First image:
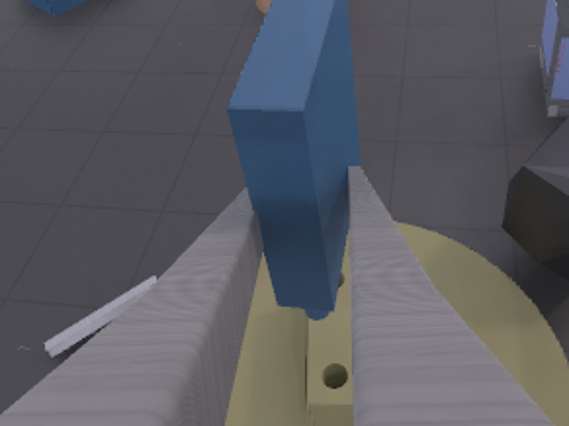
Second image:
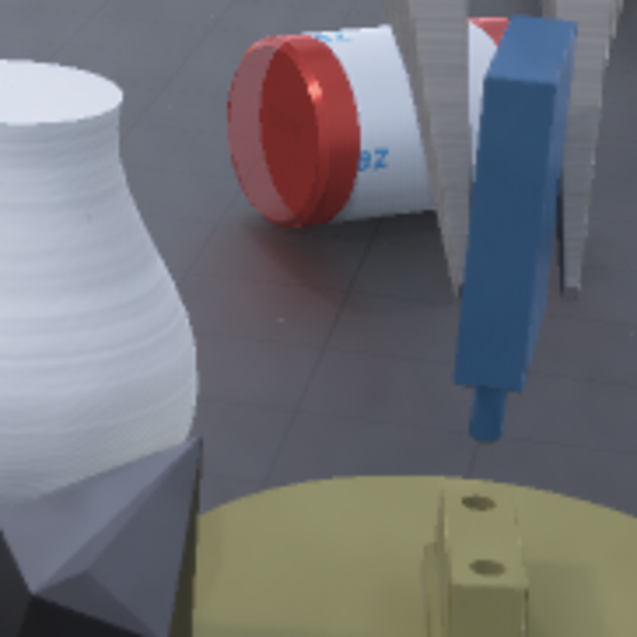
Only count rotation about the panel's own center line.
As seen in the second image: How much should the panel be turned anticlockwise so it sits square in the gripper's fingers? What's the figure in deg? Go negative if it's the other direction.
+9.7
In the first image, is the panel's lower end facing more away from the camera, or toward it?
Away
